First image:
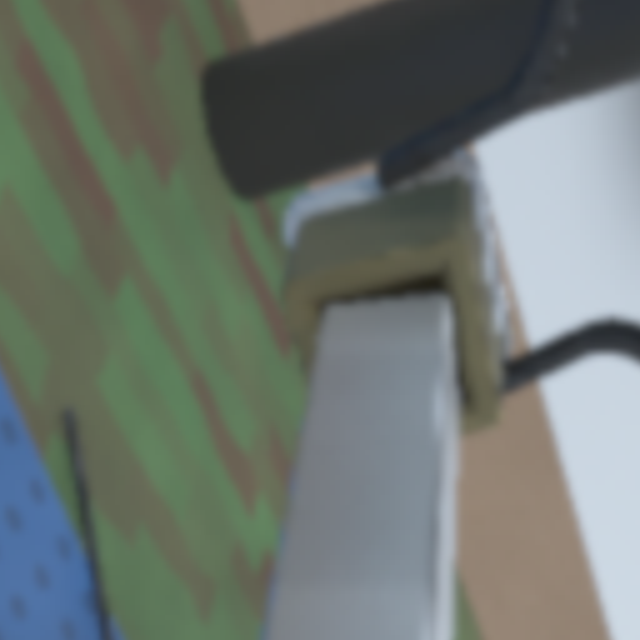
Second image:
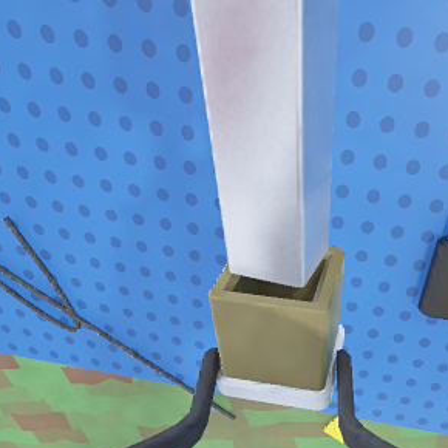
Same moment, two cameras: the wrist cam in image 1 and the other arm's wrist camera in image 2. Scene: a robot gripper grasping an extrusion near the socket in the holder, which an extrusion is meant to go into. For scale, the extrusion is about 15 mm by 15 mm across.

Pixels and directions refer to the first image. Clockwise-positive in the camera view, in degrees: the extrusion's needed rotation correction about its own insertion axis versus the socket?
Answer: -9°
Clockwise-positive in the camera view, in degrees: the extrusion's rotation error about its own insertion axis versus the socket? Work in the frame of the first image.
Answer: 9°
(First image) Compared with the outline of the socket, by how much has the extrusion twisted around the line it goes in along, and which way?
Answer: Clockwise, 9°.
